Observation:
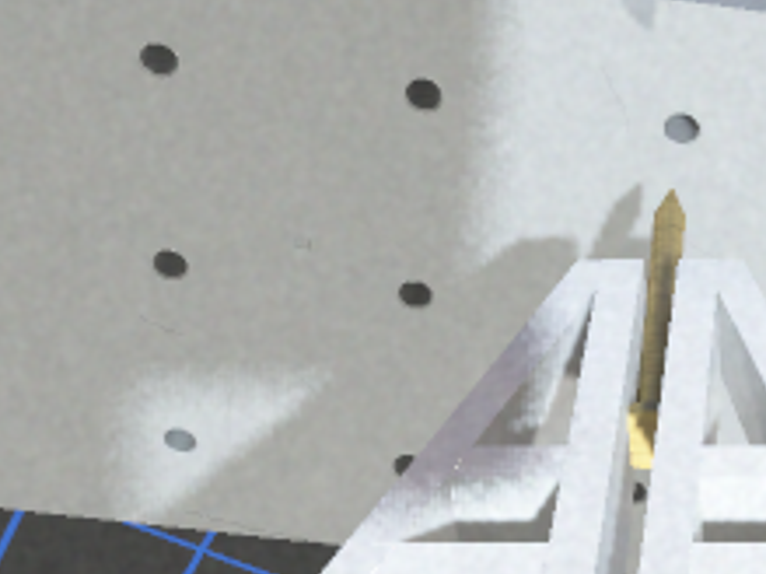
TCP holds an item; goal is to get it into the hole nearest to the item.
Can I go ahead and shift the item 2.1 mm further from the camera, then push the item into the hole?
Yes. It's already straight, so go ahead.
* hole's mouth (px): [681, 130]
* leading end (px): [671, 190]
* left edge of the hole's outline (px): [663, 128]
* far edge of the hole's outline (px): [679, 144]
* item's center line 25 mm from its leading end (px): [653, 412]
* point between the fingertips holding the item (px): [663, 301]
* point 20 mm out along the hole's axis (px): [665, 284]
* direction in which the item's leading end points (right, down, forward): [-0.02, -0.62, 0.79]
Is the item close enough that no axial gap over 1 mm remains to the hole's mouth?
no
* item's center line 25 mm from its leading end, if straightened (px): [648, 412]
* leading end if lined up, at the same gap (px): [672, 212]
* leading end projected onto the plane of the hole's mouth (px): [680, 108]
